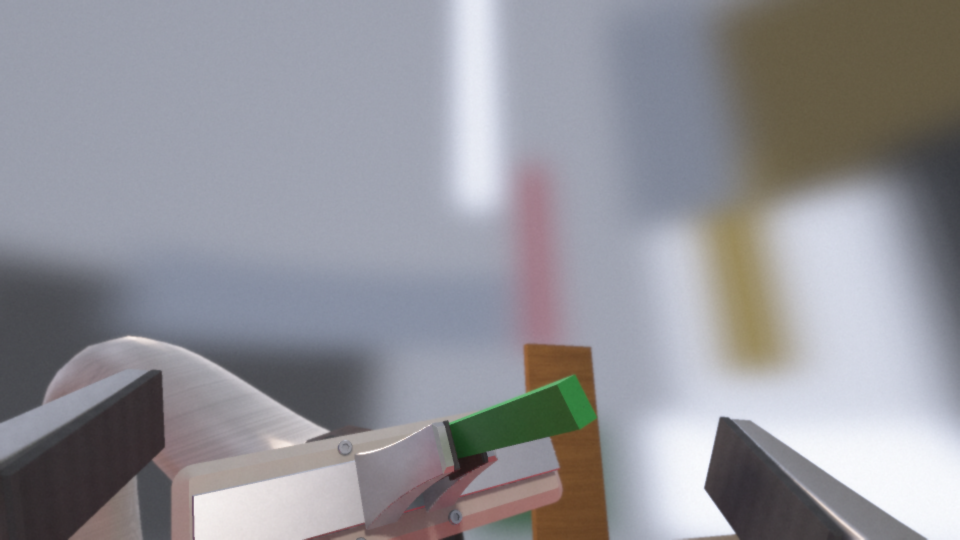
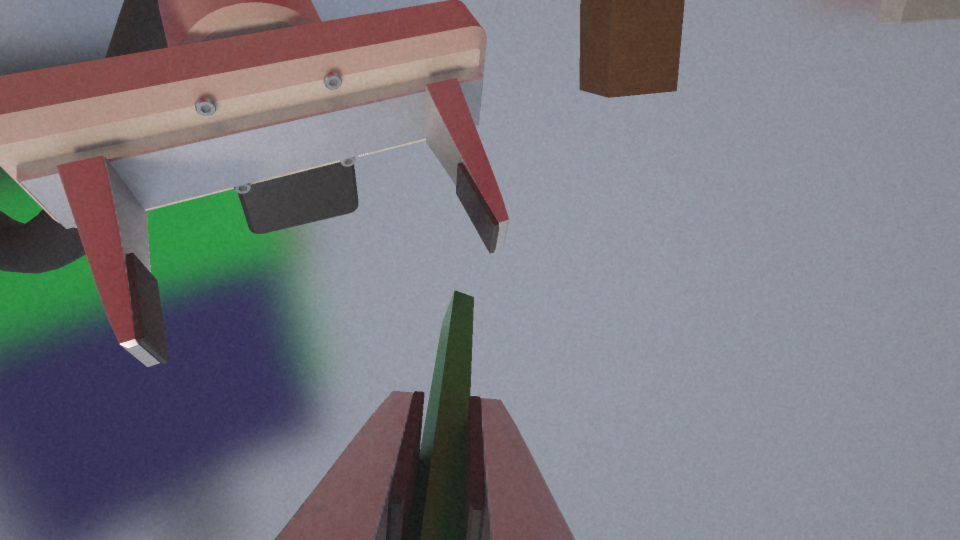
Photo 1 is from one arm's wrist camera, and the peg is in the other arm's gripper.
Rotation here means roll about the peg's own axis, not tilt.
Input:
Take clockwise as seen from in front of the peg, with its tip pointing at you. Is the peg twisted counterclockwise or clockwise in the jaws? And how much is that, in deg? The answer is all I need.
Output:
15° counterclockwise
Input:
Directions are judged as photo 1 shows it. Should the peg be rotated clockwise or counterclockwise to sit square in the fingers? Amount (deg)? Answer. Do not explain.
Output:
15° clockwise
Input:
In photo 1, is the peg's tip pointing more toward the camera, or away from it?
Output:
toward
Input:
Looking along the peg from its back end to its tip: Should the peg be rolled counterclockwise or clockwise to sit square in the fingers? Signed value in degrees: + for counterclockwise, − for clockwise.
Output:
+15
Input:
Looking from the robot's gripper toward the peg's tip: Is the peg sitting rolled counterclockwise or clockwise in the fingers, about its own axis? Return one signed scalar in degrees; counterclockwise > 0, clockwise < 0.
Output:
-15
